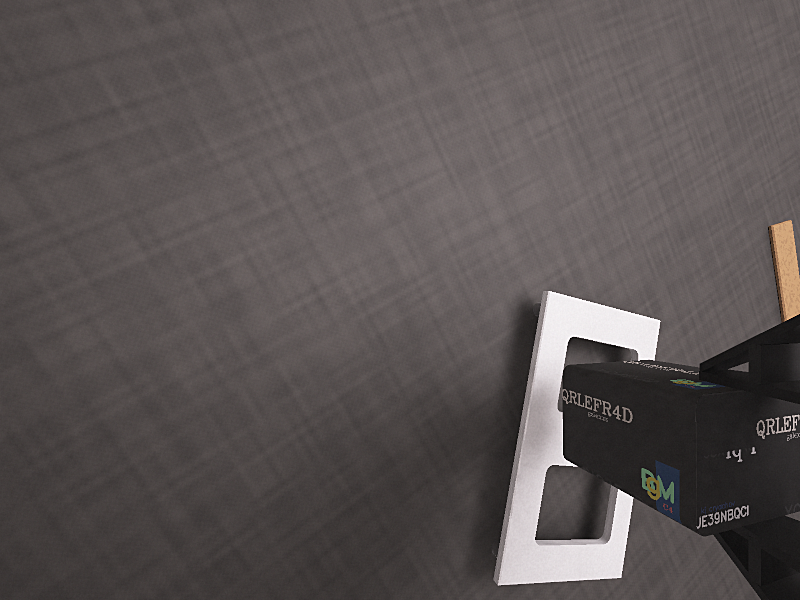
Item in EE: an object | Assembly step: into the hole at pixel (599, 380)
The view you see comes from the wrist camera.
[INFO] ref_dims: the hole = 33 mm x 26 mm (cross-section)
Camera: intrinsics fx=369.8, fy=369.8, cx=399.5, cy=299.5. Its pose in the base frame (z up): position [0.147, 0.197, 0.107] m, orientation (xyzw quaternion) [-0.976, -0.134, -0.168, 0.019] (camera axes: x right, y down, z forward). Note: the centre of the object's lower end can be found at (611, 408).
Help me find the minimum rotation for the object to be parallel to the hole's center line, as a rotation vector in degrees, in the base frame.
[0, 2, 0]
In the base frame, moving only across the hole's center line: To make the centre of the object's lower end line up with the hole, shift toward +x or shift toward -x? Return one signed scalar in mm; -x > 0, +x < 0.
-19.1
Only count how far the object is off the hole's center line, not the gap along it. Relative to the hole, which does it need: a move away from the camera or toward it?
away
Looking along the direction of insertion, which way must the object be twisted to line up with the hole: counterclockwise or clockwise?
clockwise
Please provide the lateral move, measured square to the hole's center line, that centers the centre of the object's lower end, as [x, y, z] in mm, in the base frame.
[19.1, 6.9, 0.0]
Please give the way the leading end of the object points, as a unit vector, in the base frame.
[0.04, 0.00, -1.00]
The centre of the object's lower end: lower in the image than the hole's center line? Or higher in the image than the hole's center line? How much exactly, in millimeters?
7.2 mm lower
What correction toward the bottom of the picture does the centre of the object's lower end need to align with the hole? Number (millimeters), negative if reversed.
-7.2
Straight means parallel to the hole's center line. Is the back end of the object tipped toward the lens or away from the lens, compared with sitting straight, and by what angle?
Toward the lens, 2°
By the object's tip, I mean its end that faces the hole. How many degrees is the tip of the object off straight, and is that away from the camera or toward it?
2°, away from the camera
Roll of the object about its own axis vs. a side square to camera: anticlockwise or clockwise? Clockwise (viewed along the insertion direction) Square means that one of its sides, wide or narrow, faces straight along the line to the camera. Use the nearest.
anticlockwise
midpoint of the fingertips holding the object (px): (712, 437)
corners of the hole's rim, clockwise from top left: (569, 334), (639, 350), (628, 422), (556, 412)
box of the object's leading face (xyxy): [562, 359, 656, 462]
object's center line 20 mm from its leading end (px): (688, 433)
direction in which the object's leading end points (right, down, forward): [-0.30, 0.01, 0.96]
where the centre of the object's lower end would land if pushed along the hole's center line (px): (552, 389)
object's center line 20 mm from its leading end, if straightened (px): (690, 433)
